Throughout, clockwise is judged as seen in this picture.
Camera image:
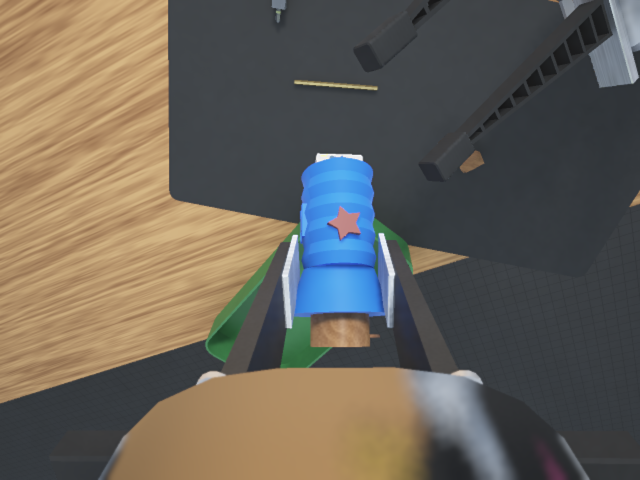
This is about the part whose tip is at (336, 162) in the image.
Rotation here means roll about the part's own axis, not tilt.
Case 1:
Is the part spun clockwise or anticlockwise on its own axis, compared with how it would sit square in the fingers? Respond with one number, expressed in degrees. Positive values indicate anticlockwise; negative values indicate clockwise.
-8

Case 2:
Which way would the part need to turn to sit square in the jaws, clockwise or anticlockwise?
anticlockwise
